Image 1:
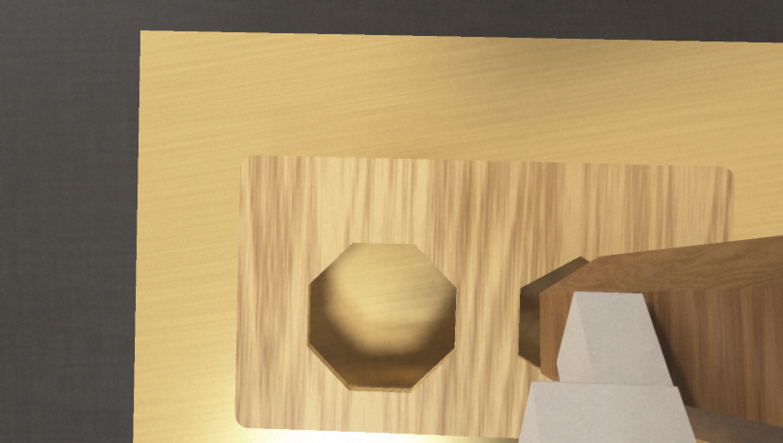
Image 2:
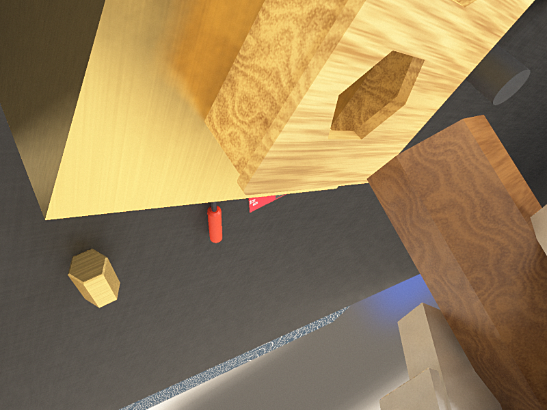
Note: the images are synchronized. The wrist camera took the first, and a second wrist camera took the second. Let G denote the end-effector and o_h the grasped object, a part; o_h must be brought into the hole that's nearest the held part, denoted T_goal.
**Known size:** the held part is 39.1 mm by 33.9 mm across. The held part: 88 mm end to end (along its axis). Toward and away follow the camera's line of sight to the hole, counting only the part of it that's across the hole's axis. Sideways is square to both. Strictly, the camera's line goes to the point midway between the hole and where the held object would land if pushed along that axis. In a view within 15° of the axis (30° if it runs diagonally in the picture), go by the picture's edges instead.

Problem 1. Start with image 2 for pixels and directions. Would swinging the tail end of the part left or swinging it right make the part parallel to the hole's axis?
right
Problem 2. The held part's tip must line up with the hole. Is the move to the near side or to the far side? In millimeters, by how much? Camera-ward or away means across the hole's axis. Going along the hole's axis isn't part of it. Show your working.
Image 2: tip at [423, 147], hole at [375, 100]
Image 1: tip at [600, 333], hole at [578, 324]
Let g be the gap along the axis, d the offset away from image 2's camera, and s the offset to the right in image 2
s ≈ 0.6 mm
In image 2 it looks 20.9 mm out along the axis: 0.89 g + 0.46 d = 20.9
In image 1 it looks -1.4 mm across the axis (down is positive): -0.97 d + 0.26 s = -1.4
Solving: g = 22.7 mm, d = 1.6 mm
=> near side, 1.6 mm
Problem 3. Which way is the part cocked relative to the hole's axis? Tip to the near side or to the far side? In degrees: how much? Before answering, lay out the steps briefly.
If it were straight, the part would be seen about 71° from end-on
It's seen about 84° from end-on
Its tail end leans 84 - 71 = 13° to the far side, so its tip points to the near side
=> near side, 13 deg
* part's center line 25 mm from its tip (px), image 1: [663, 338]
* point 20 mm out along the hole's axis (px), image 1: [597, 337]
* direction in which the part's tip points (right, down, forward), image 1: [-0.25, 0.11, 0.96]
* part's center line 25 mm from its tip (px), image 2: [465, 219]
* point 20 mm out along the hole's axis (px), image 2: [415, 141]
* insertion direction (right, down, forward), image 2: [-0.51, -0.74, 0.43]
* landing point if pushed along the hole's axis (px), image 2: [378, 100]
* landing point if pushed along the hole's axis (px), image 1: [578, 318]
